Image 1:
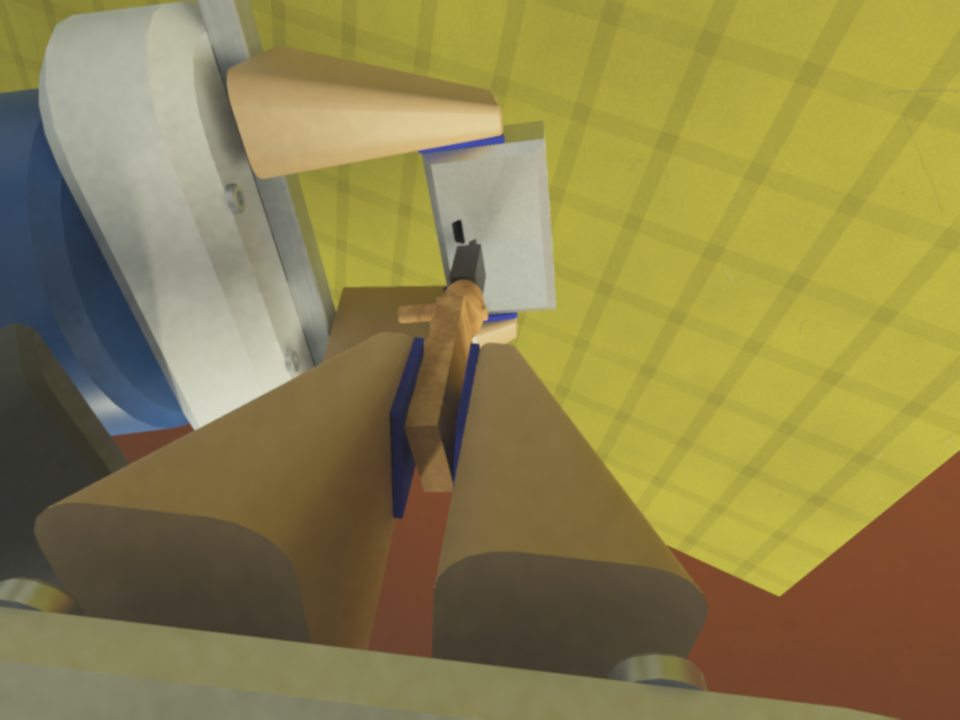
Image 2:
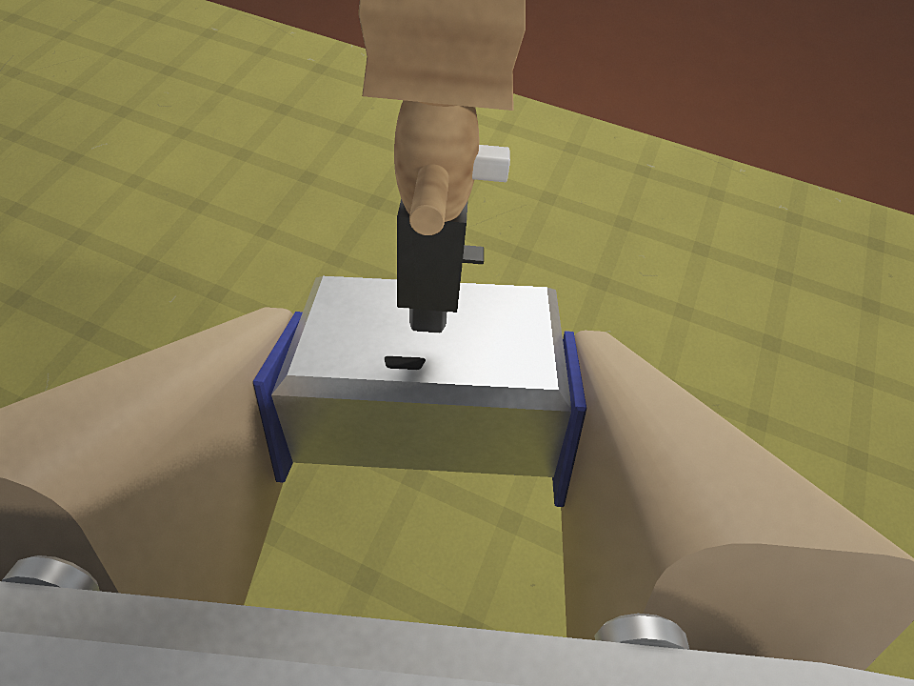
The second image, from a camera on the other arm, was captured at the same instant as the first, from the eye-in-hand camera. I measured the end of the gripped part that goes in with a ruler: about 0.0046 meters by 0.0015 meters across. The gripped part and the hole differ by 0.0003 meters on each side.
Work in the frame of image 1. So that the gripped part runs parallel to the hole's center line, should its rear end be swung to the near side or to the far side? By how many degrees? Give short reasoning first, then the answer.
If it were straight, the gripped part would be seen about 25° from end-on
It's seen about 28° from end-on
Its rear end leans 28 - 25 = 3° to the far side, so its tip points to the near side
So: Near side, 3°

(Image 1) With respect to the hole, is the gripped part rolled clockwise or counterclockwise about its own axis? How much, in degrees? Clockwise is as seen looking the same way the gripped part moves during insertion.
0°

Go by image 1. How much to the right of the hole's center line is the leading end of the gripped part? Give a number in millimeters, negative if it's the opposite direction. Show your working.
Tip at (474, 249), hole at (458, 232)
Gap along the axis ≈ 3.1 mm
Pushed straight in, it lands at (475, 242)
Its miss has a component of 19.5 px right
Scale that way ≈ 5.01 px/mm
Offset = 19.5 / 5.01 = 3.9 mm
So: 3.9

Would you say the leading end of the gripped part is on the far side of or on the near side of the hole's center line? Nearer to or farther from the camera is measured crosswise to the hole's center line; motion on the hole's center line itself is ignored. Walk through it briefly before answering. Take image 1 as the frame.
Image 1: tip at (474, 249), hole at (458, 232)
Image 2: tip at (427, 328), hole at (404, 362)
Let g be the gap along the axis, d the offset away from image 1's camera, and s the offset to the right in image 1
s ≈ 3.9 mm
In image 1 it looks 2.2 mm out along the axis: 0.4 g + 0.91 d - 0.04 s = 2.2
In image 2 it looks 4.1 mm out along the axis: 0.69 g - 0.37 d + 0.62 s = 4.1
Solving: g = 3.1 mm, d = 1.2 mm
So: Far side
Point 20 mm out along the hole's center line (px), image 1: (444, 278)
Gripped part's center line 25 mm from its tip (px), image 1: (459, 320)
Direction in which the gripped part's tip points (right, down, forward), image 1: [0.09, -0.62, 0.78]
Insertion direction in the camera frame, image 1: [0.09, -0.58, 0.81]
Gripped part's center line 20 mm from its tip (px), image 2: (435, 178)
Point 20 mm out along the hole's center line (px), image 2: (396, 220)
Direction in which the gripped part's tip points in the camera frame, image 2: [-0.07, 0.70, 0.71]
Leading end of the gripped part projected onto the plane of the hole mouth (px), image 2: (427, 346)
